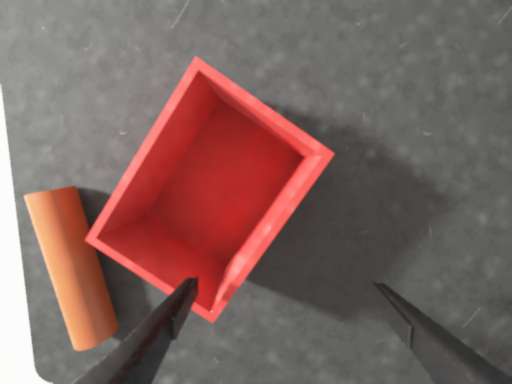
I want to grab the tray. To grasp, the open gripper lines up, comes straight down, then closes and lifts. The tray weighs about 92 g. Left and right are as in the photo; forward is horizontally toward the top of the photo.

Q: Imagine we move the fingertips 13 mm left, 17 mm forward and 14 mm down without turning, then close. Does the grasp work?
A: Yes

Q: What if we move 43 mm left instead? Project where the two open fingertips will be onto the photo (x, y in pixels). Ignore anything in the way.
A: (112, 283) and (280, 288)

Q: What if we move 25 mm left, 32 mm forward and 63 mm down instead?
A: (184, 198) and (300, 200)

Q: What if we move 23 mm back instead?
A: (200, 328) and (367, 334)

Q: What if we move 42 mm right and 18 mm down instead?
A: (282, 270) and (435, 274)

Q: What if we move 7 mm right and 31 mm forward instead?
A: (210, 223) and (388, 227)

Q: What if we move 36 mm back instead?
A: (200, 353) and (366, 359)

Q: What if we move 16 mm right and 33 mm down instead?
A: (238, 258) and (374, 262)

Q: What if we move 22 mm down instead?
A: (208, 265) and (354, 269)
